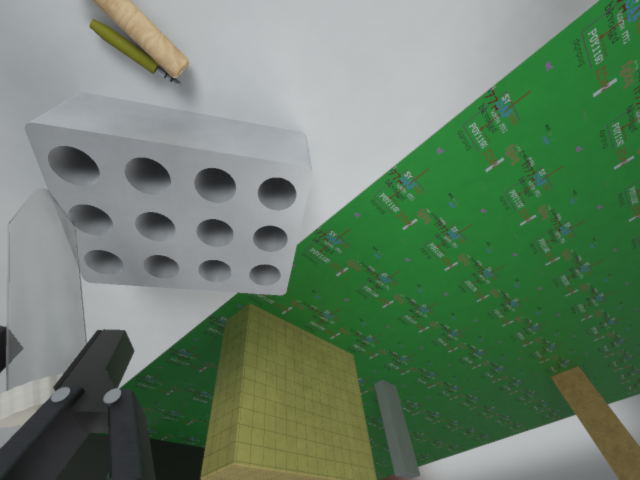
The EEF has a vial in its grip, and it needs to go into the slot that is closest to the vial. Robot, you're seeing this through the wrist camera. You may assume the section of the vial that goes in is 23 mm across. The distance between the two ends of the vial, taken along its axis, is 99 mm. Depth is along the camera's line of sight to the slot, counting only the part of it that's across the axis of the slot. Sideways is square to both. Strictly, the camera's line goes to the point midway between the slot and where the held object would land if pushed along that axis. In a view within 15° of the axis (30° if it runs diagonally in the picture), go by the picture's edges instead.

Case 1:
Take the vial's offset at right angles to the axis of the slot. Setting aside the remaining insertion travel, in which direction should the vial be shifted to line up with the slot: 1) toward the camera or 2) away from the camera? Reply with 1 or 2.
1
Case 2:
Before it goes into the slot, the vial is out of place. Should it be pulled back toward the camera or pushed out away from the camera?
Pulled back
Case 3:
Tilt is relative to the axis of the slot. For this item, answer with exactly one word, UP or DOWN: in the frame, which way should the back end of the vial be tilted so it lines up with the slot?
UP
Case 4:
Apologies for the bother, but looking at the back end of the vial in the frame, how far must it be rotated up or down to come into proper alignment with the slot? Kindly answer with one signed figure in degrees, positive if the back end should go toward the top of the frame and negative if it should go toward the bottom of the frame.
+29.0°
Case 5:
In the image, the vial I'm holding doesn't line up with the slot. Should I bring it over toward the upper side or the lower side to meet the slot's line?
lower
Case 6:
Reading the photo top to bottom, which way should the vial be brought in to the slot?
Toward the bottom
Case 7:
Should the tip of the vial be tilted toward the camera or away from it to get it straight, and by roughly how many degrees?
Toward the camera, 2.6°
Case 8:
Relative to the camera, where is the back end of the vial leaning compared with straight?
Toward the camera
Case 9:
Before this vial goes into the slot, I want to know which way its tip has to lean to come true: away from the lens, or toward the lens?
Toward the lens
